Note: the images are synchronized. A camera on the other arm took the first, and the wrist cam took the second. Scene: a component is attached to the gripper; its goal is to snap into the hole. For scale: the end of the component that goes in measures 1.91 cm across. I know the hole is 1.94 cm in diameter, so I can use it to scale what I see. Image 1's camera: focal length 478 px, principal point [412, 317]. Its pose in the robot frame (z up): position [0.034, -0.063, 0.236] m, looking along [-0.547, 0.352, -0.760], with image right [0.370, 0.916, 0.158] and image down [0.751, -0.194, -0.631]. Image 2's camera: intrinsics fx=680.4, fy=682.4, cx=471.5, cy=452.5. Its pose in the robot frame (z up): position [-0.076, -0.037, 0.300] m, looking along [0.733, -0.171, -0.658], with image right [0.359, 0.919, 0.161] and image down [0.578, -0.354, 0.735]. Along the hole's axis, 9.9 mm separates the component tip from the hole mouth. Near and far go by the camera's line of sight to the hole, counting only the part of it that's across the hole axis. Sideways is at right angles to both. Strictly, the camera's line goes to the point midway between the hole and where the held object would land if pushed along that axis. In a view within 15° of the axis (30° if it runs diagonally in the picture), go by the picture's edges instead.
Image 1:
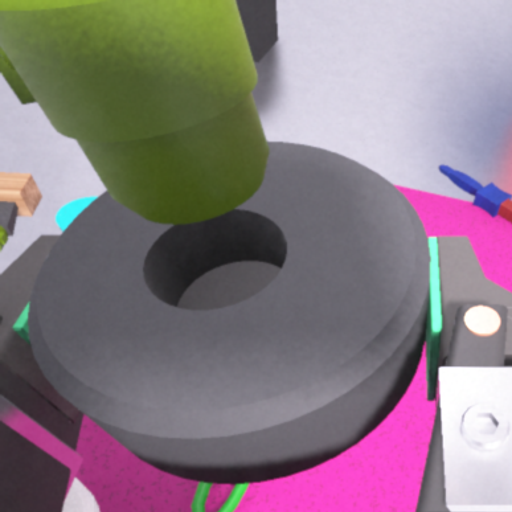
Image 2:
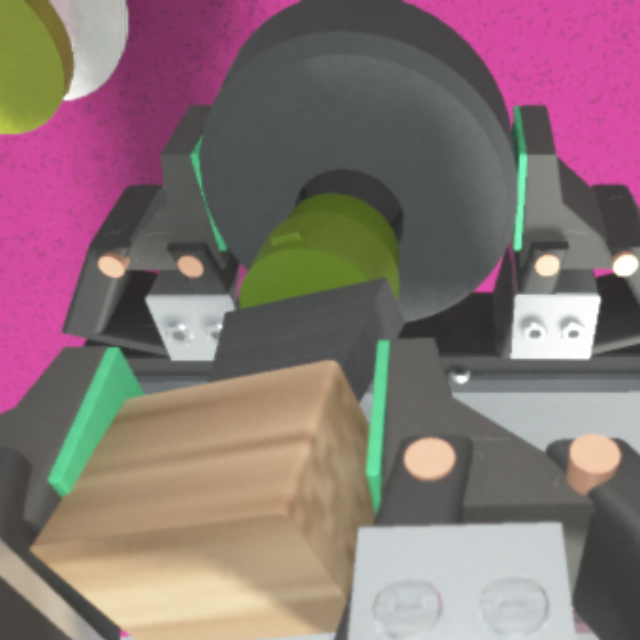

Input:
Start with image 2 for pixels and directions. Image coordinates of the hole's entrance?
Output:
[350, 220]
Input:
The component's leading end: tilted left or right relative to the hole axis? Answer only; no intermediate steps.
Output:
right
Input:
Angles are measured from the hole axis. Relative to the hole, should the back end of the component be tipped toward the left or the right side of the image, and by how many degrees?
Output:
Toward the right side, 6.6 degrees
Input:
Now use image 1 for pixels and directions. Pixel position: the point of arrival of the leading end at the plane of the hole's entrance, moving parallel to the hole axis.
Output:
[223, 242]
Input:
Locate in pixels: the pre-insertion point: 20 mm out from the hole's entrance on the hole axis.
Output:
[158, 123]
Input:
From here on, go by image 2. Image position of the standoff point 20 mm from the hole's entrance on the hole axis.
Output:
[339, 291]
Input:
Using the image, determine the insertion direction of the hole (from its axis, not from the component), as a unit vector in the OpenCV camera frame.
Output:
[-0.02, -0.78, 0.63]
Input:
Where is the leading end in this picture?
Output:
[345, 241]
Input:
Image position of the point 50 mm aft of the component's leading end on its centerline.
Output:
[259, 455]
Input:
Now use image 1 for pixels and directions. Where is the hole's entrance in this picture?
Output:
[216, 255]
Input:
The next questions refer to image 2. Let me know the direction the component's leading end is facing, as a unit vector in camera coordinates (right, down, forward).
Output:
[0.07, -0.71, 0.70]
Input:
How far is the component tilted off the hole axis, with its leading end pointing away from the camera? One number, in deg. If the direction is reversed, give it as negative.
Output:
4.3
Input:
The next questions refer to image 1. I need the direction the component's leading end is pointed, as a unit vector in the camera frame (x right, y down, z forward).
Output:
[0.07, 0.67, 0.74]
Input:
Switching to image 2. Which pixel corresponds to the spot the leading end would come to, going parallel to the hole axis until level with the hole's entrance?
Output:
[350, 208]
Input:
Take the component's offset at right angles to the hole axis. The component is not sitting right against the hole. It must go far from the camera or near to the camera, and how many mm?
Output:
Far from the camera, by 2 mm.
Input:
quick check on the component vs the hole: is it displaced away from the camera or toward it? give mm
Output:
toward the camera, 2 mm
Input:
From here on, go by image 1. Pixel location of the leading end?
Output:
[200, 185]
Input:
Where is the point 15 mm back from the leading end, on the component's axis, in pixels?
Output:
[142, 58]
